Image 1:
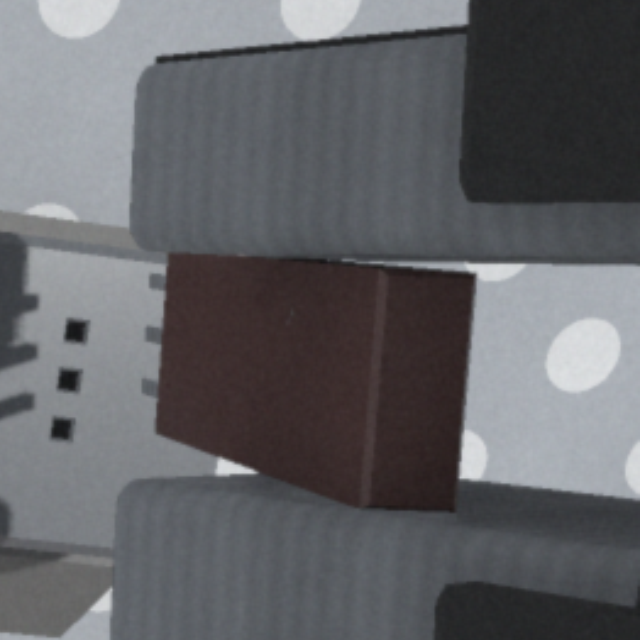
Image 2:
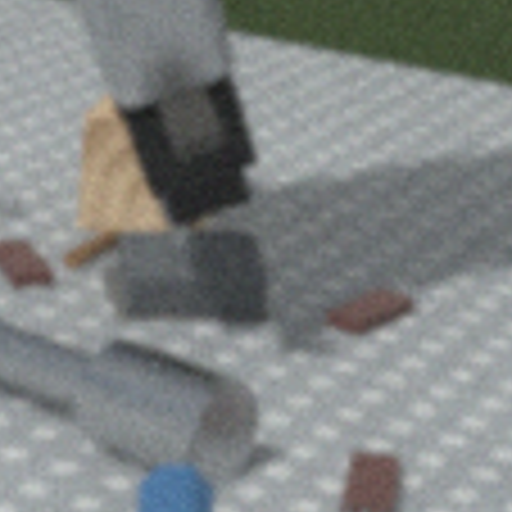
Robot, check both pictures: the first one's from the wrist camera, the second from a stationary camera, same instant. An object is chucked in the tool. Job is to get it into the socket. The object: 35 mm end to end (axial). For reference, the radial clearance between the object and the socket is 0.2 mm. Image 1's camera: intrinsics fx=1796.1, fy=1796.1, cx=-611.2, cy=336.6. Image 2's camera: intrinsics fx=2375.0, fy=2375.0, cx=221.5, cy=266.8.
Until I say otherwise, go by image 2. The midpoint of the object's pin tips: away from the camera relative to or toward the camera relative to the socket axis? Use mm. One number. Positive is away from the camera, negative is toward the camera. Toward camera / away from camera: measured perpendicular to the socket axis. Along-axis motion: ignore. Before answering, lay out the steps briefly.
Image 2: tip at (175, 238), socket at (173, 255)
Image 1: tip at (153, 333), socket at (69, 380)
Let g be the gap along the axis, d the offset away from image 2's camera, and s the offset to the right in image 2
s ≈ -0.1 mm
In image 2 it looks 4.4 mm out along the axis: 0.83 g + 0.56 d = 4.4
In image 1 it looks -4.0 mm across the axis (down is positive): 0.99 d - 0.17 s = -4.0
Solving: g = 8.0 mm, d = -4.1 mm
Final answer: -4.1
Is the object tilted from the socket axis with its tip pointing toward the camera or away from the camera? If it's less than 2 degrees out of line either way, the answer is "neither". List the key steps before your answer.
Tip at (175, 238)
10 mm back along its center line: (186, 207)
If it were straight, that would be at (179, 207)
The difference has a component of 1.7 px away from the camera
At about 2.05 px/mm, that's 1.7 / 2.05 = 0.8 mm
Its back end leans asin(0.8 / 10) = 5° that way, so its tip points toward the camera
Final answer: Toward
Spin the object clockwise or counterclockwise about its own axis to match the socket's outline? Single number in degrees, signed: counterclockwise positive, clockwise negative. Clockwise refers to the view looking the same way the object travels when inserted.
-5
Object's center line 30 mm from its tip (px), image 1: (373, 382)
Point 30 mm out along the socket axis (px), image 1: (353, 429)
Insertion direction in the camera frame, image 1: [-0.14, -0.06, 0.99]
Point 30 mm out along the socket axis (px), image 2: (185, 160)
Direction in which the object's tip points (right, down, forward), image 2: [-0.30, 0.83, 0.48]
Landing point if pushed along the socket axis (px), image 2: (172, 263)
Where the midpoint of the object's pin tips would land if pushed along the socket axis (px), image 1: (90, 326)
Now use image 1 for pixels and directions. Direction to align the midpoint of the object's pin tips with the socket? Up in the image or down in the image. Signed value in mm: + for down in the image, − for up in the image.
+4.0
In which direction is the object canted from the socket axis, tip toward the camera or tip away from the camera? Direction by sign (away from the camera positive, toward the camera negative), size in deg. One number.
+11
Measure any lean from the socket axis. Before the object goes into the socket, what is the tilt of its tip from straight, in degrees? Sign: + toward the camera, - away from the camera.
-11°
